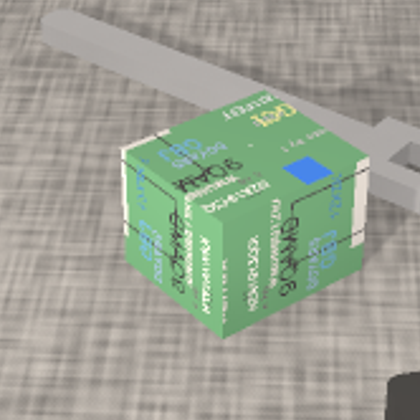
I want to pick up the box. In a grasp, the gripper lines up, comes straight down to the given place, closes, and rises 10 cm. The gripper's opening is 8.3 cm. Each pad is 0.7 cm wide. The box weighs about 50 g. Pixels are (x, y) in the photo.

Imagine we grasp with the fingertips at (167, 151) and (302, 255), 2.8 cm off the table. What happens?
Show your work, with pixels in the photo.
Way in: clear.
The fingers overlap it by 2.2 cm from their tips.
Width at the pads: 5.9 cm
Once gripped, the pads press on it head-on.
Weight: about 50 g
Center of mass: (244, 210), 0.3 cm horizontally from the middle of where it's gripped
The pads can hold that.
Answer: It's held firmly, and lifts cleanly.
